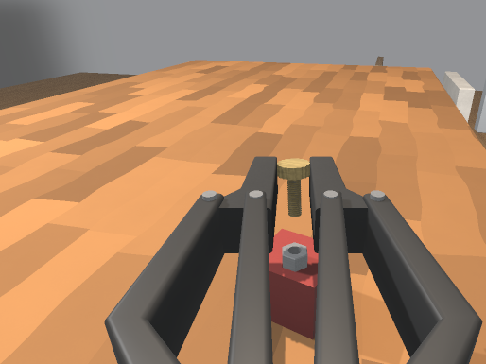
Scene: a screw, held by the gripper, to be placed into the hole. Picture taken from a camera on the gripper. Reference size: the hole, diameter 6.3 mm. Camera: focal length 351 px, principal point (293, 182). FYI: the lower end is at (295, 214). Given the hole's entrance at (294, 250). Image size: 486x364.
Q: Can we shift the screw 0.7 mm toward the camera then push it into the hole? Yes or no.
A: No. Tilt the screw's rear end 6° toward the camera, pivoting on its lower end. Then make that move, and push it straight in.
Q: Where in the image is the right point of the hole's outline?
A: (301, 250)
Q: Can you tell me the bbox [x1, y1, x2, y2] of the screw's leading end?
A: [288, 211, 301, 217]
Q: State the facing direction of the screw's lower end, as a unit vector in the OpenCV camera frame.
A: [0.03, 0.94, 0.35]
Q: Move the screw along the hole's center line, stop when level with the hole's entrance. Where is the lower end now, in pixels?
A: (294, 249)
